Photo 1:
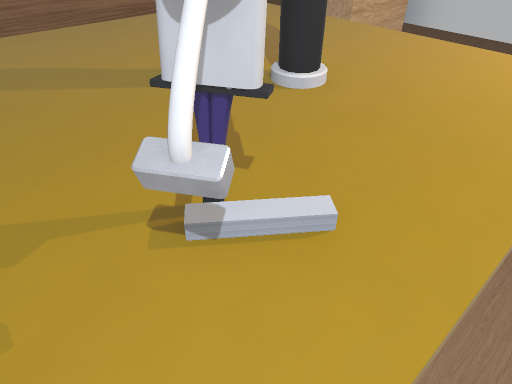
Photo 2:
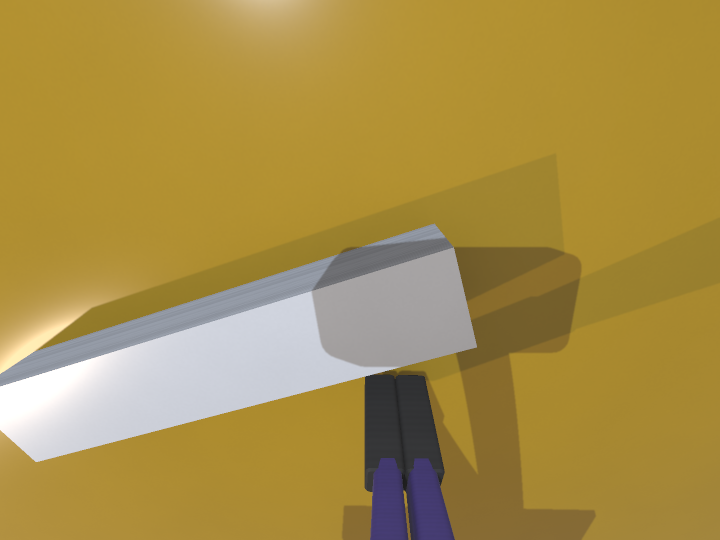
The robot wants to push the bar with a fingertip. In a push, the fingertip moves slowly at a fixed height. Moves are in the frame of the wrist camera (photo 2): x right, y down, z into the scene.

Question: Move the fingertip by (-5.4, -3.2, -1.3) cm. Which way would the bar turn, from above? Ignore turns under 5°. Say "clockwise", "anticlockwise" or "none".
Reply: anticlockwise
